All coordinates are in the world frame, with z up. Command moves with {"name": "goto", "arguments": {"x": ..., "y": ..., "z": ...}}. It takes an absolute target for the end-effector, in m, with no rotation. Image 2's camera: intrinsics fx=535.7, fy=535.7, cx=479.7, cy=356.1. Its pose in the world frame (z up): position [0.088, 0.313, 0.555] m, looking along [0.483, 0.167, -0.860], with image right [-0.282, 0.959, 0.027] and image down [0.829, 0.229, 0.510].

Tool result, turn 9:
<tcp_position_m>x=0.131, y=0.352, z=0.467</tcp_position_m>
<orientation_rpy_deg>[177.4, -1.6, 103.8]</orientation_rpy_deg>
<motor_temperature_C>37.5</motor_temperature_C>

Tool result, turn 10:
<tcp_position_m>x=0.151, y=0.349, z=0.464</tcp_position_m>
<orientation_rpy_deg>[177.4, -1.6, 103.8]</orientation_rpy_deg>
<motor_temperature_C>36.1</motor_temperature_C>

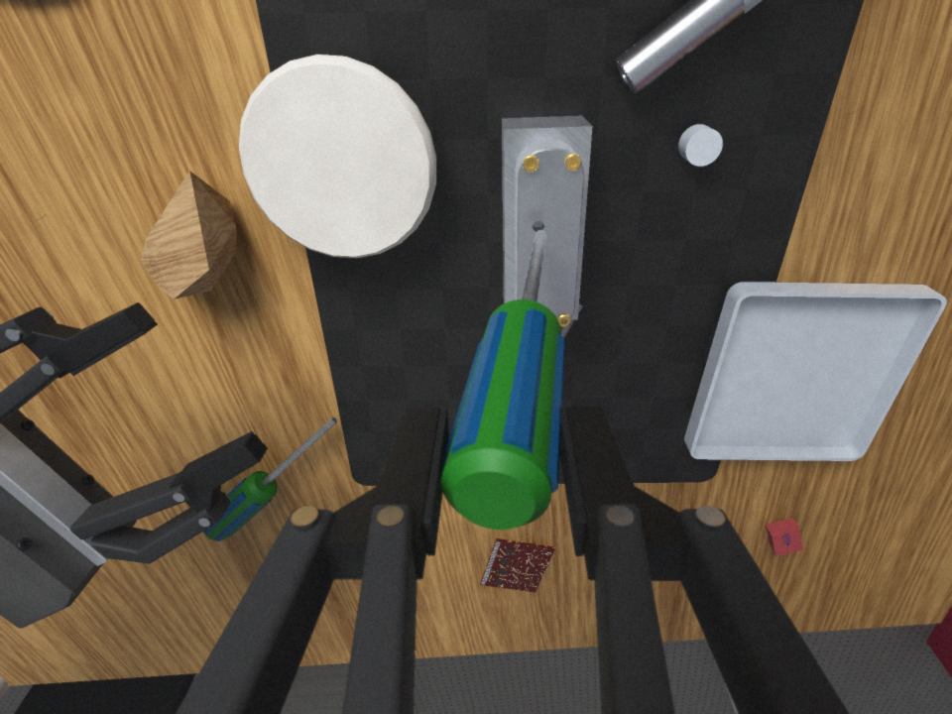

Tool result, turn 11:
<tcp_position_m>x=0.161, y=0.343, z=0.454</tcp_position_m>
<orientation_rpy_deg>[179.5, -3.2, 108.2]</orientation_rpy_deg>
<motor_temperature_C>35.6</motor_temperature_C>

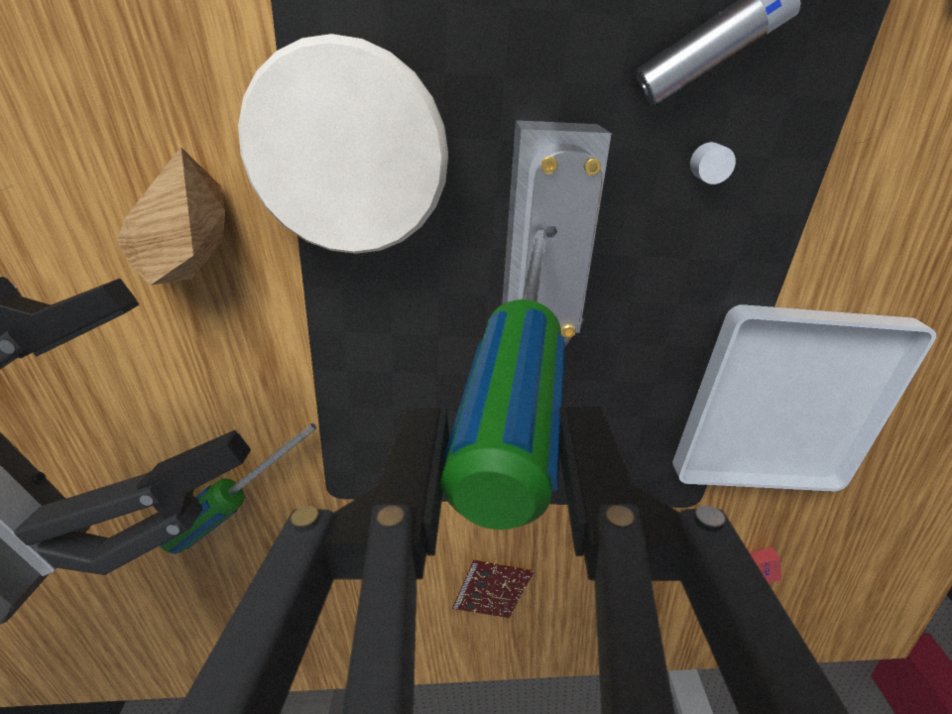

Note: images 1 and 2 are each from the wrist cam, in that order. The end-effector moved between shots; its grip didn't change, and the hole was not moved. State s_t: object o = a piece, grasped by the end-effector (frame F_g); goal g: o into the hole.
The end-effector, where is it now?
x=0.161, y=0.343, z=0.454

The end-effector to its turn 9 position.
{"name": "goto", "arguments": {"x": 0.131, "y": 0.352, "z": 0.467}}
